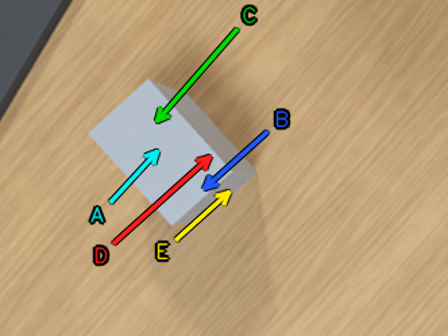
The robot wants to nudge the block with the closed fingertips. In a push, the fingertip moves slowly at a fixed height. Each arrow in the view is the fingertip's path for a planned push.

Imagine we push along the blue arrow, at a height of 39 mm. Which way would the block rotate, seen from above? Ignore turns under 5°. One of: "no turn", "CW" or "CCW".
CW
